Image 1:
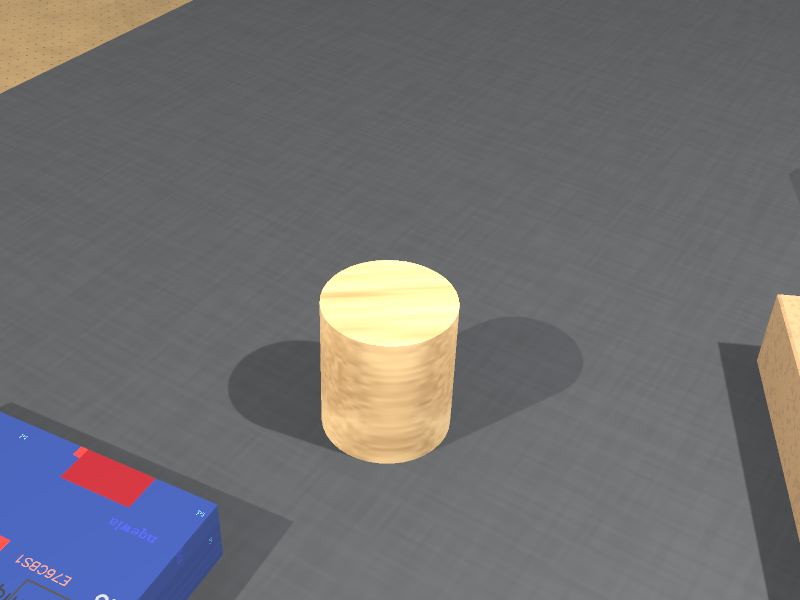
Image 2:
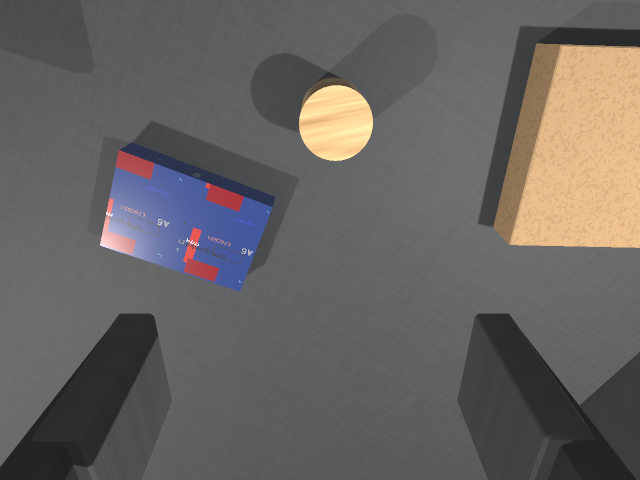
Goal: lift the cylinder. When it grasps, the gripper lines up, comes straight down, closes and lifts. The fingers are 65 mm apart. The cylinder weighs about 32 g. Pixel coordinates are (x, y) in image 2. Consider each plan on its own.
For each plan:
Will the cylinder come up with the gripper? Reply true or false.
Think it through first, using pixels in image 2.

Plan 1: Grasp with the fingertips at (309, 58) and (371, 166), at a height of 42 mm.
Way in: clear.
The fingers overlap it by 3 mm from their tips.
Width at the pads: 38 mm
Once gripped, the pads press on it head-on.
Weight: about 32 g
Center of mass: (334, 117), 4 mm horizontally from the middle of where it's gripped
The pads can hold that.
Answer: true

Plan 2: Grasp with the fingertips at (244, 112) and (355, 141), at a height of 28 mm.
Way in: a finger hits the cylinder at (357, 153).
Answer: false

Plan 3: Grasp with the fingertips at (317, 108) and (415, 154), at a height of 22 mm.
Way in: a finger hits the cylinder at (300, 133).
Answer: false

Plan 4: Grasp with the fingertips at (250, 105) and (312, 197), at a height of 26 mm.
Way in: clear.
Between the pads: nothing. They close 5 mm to the side of it.
Answer: false
